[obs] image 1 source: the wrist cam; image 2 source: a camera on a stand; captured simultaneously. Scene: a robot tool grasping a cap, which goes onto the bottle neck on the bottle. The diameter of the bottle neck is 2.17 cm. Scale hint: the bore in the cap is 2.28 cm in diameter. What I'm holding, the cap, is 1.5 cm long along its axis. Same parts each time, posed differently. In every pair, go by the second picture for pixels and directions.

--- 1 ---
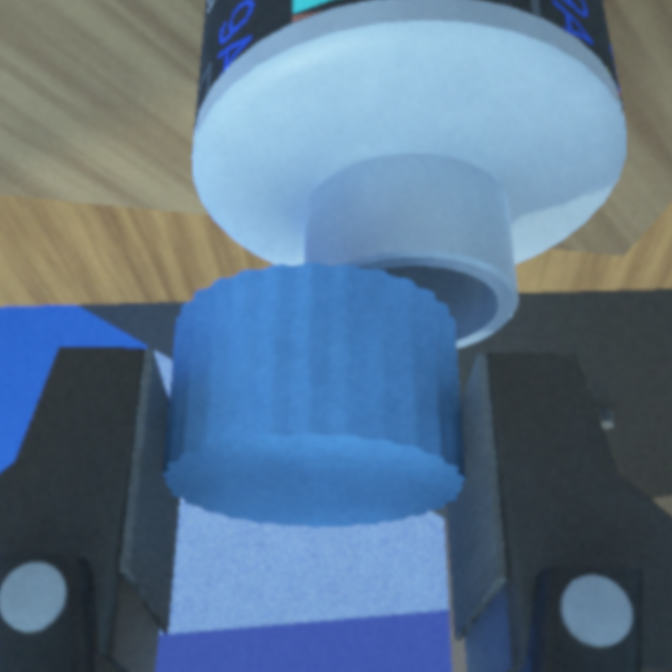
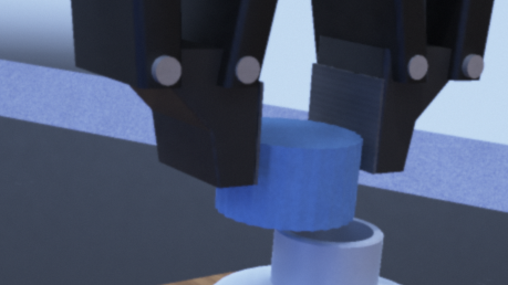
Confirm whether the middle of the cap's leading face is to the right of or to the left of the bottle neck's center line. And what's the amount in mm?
left, 9.1 mm
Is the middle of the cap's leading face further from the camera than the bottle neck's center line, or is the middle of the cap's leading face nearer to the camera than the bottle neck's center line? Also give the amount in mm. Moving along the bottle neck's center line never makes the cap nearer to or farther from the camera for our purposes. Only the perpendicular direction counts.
nearer, 3.9 mm
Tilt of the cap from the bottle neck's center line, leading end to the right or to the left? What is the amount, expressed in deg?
0°
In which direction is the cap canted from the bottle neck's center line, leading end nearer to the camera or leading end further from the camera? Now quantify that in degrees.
0°
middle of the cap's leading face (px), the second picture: (284, 209)
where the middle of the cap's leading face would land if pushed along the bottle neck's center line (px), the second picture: (282, 229)
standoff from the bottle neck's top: 4.0 mm

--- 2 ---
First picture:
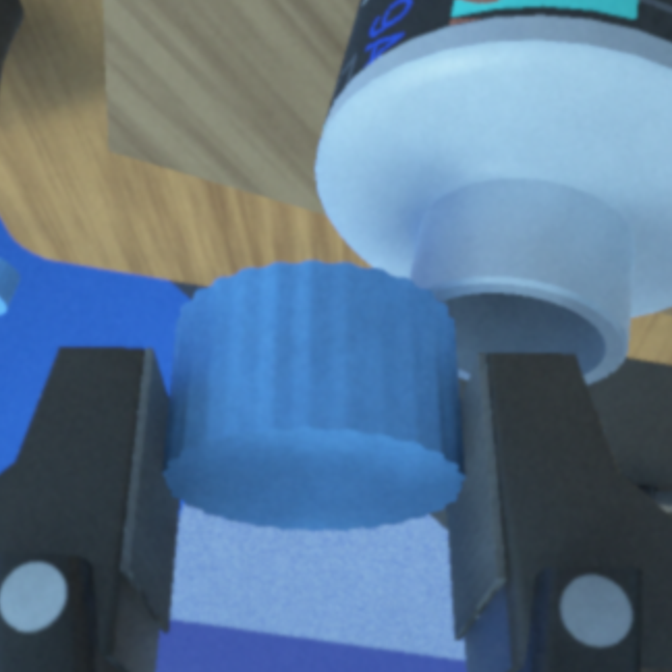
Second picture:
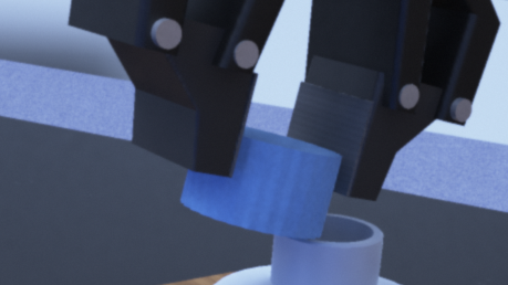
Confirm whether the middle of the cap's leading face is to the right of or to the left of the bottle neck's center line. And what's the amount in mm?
left, 15.2 mm
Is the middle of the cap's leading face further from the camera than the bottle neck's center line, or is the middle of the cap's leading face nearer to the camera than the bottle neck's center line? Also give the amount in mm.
nearer, 10.9 mm
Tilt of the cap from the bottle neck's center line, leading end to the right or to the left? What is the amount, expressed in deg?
left, 9°
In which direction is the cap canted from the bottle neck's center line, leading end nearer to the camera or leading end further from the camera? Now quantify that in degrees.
nearer, 8°
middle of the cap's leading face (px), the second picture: (251, 217)
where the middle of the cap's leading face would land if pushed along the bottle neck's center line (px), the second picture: (249, 237)
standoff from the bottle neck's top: 4.0 mm
